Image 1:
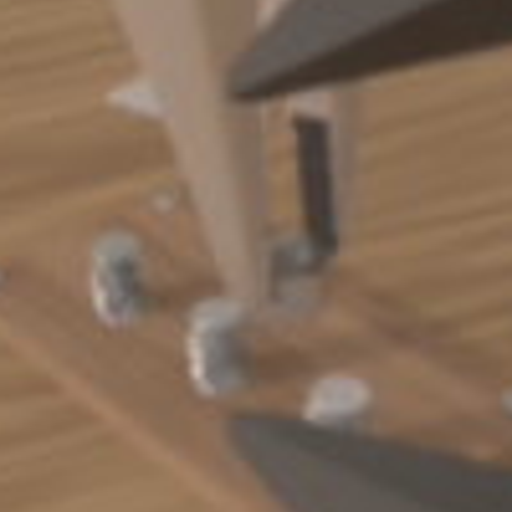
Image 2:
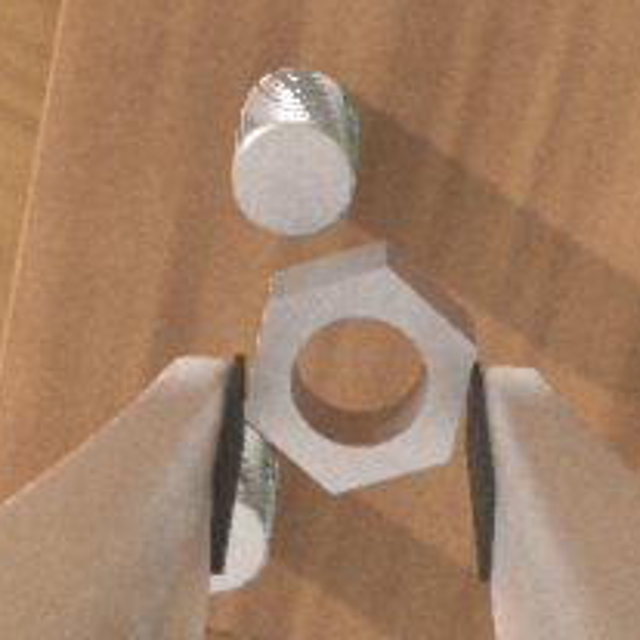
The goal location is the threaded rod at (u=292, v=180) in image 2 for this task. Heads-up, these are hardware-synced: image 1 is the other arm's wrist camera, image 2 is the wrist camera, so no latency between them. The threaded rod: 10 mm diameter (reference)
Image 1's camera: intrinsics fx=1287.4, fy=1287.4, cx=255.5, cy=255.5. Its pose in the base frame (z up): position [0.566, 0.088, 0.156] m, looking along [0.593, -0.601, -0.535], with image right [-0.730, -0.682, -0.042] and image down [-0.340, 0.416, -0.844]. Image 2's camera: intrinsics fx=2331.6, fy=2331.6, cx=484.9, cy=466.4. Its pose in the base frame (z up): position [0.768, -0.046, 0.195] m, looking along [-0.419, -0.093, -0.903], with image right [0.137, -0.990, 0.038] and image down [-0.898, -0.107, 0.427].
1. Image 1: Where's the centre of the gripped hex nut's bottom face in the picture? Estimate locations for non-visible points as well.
[286, 298]
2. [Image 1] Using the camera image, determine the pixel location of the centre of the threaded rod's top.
[216, 312]
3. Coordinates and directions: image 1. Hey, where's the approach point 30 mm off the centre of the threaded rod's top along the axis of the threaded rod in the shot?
[206, 169]
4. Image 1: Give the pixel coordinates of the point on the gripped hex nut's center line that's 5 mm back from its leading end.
[283, 274]
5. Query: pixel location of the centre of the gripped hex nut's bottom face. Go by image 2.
[360, 348]
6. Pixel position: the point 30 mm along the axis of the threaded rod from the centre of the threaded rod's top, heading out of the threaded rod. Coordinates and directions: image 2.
[276, 323]
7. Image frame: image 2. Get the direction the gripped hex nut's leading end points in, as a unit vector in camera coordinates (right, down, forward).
[-0.04, -0.35, 0.94]
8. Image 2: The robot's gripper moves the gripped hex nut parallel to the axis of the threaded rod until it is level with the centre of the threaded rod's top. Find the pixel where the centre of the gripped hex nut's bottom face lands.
[360, 327]
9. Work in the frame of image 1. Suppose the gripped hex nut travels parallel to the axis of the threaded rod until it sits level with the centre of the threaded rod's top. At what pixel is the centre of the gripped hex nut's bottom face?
[287, 319]
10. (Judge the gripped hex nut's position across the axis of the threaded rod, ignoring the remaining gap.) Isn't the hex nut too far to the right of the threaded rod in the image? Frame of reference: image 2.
Yes
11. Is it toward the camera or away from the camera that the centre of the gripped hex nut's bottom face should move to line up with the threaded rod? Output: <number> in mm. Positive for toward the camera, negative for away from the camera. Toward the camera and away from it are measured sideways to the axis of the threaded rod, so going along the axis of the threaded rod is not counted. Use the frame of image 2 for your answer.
+12
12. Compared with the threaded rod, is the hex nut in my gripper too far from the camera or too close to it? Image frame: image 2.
It's too far from the camera.
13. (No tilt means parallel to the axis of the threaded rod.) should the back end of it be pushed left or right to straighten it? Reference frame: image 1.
right
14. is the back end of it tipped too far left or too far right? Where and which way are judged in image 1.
left
